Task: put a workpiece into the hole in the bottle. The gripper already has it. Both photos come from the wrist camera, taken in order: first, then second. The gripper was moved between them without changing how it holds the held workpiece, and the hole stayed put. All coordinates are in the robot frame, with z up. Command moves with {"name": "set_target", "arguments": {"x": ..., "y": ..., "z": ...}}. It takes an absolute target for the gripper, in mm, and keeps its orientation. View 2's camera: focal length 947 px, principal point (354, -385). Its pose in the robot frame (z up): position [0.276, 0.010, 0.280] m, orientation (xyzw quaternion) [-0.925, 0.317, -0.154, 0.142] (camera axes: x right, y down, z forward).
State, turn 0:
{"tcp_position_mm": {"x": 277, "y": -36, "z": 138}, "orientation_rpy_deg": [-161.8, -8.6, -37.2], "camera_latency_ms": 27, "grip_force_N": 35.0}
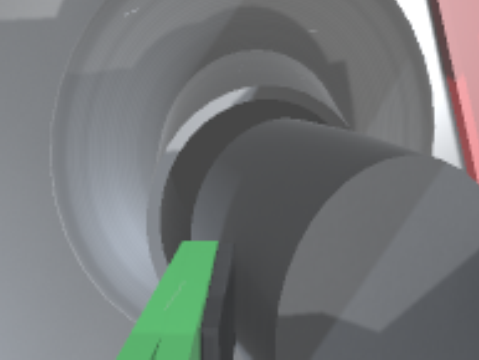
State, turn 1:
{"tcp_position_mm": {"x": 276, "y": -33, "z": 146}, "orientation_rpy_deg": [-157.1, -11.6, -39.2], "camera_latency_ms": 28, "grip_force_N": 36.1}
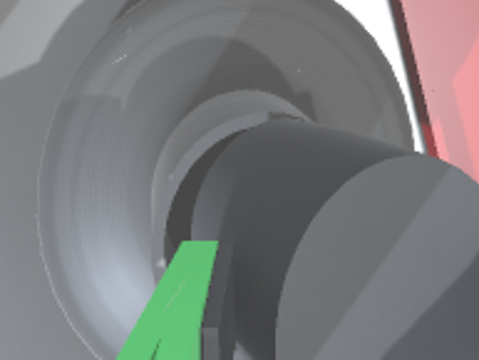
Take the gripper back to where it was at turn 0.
{"name": "set_target", "arguments": {"x": 277, "y": -36, "z": 138}}
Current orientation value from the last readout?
[-157.1, -11.6, -39.2]
